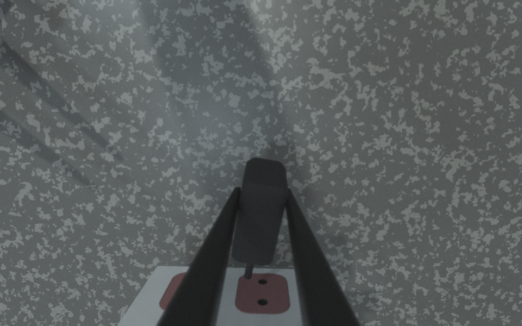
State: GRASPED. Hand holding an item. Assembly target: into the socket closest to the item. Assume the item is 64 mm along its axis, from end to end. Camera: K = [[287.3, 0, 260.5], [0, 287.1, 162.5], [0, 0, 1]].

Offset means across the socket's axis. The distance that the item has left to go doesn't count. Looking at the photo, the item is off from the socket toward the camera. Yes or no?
No

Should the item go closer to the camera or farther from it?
Closer

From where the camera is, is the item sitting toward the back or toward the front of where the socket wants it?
back

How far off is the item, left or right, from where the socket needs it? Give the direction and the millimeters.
9 mm left

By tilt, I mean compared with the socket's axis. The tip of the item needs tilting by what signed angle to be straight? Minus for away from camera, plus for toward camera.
+12°

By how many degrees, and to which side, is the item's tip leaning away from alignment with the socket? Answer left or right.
8 degrees, left
